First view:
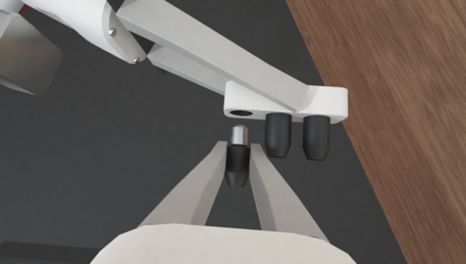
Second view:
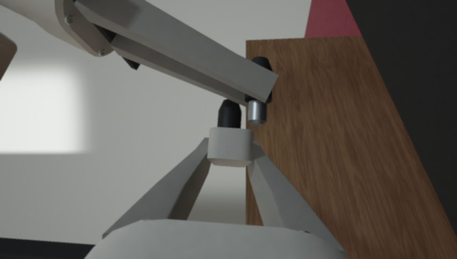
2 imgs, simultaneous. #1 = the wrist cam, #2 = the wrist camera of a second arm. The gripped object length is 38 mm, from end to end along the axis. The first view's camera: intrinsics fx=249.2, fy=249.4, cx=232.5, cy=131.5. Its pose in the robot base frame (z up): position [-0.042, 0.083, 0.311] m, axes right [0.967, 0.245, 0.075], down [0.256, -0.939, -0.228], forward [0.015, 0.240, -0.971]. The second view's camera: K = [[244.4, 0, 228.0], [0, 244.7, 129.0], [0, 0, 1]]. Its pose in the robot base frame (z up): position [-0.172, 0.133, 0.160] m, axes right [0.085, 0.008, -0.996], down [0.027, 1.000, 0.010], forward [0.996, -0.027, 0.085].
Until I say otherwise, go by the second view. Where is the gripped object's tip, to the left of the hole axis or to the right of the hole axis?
Right

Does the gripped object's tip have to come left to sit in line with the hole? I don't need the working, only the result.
Yes

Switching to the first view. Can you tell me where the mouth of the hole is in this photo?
(241, 113)

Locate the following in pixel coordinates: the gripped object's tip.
(240, 126)

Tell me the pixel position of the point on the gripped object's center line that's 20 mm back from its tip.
(238, 156)

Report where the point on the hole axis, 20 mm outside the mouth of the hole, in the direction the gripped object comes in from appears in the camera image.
(238, 146)

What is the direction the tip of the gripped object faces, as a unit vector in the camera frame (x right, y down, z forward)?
[0.07, -0.98, 0.17]

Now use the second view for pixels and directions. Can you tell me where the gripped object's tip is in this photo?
(256, 124)

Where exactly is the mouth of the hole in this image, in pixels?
(228, 131)

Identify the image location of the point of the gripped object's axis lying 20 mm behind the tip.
(258, 90)

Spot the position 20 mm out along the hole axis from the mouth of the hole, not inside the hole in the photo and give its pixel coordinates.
(230, 96)

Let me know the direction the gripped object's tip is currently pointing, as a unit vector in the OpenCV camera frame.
[-0.07, 0.98, -0.20]

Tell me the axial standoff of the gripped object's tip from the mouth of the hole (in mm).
4.8

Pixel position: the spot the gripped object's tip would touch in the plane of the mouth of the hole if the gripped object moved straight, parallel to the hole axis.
(256, 133)

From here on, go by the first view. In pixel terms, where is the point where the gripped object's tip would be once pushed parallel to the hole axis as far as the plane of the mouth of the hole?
(240, 119)

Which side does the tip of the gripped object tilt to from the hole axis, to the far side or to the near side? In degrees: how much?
0 degrees

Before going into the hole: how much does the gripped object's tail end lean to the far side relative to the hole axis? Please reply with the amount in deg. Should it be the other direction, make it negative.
0
